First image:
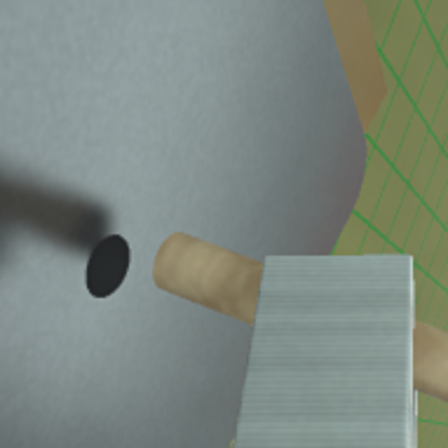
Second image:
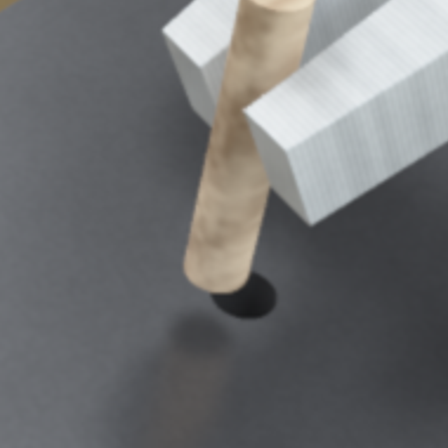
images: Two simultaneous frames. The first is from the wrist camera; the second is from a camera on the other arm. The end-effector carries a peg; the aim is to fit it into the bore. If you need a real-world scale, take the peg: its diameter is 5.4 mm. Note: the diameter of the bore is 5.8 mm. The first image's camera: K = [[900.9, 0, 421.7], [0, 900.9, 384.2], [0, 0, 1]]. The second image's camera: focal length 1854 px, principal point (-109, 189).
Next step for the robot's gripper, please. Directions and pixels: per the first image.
Move the peg 2.5 mm down in the image and 2.2 mm closer to the camera. Then slide it straight in.
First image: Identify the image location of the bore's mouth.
(108, 266)
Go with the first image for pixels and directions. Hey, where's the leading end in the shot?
(172, 261)
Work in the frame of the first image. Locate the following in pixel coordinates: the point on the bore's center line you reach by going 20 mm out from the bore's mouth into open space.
(307, 345)
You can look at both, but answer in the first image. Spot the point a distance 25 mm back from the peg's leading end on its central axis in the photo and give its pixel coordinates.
(427, 359)
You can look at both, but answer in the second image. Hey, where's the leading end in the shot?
(216, 268)
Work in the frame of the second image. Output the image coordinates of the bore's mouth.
(243, 294)
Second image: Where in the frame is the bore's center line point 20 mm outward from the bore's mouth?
(285, 125)
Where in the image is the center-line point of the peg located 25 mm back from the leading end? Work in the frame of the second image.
(266, 43)
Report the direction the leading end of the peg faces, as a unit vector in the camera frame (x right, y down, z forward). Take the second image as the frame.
[-0.03, 0.71, 0.71]
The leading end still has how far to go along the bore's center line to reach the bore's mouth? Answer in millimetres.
4.2 mm
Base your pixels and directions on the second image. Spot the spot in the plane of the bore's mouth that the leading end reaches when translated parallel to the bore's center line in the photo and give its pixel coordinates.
(208, 302)
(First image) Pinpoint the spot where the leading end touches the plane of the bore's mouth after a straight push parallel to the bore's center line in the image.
(132, 245)
